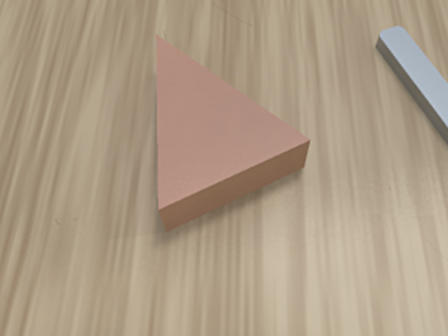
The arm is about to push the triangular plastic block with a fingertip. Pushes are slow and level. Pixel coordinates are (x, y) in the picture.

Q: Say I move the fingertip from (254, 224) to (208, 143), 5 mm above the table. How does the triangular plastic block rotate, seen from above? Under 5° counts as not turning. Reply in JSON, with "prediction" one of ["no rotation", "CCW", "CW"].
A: {"prediction": "no rotation"}
